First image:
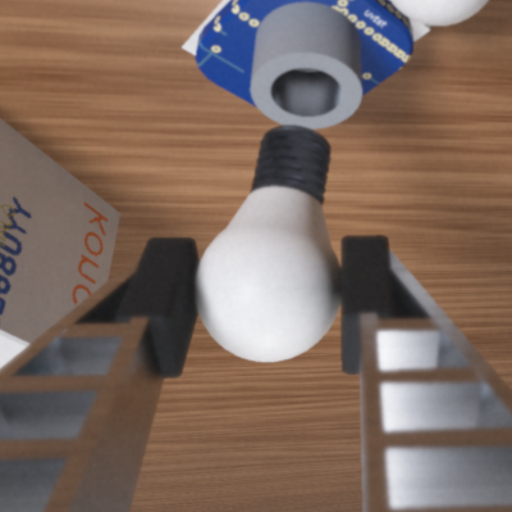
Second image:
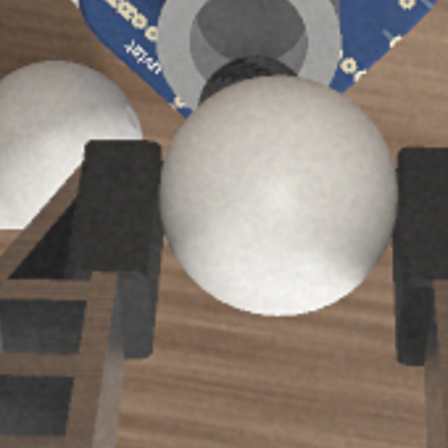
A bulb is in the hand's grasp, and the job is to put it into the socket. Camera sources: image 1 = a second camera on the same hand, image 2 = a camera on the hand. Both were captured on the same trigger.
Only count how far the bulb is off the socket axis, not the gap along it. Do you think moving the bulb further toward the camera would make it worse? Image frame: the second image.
No

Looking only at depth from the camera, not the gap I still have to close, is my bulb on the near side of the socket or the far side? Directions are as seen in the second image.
It's on the far side.

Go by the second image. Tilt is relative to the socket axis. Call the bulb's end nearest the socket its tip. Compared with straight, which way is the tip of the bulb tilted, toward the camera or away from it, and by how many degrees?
Away from the camera, 3°

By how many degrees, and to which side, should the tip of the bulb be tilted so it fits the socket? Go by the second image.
7° to the right

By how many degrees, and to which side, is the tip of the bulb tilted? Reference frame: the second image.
7° to the left

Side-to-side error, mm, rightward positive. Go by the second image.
1.2 mm
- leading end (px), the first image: [297, 144]
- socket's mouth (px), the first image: [306, 93]
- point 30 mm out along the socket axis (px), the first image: [300, 236]
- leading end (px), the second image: [253, 109]
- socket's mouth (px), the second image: [248, 42]
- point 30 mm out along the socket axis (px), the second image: [237, 141]
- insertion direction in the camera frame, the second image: [0.01, -0.34, 0.94]
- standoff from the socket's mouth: 14.0 mm
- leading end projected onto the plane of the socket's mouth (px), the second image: [257, 65]
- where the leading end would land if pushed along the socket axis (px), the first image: [300, 83]

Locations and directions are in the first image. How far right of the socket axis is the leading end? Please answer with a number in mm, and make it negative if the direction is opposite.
-1.3
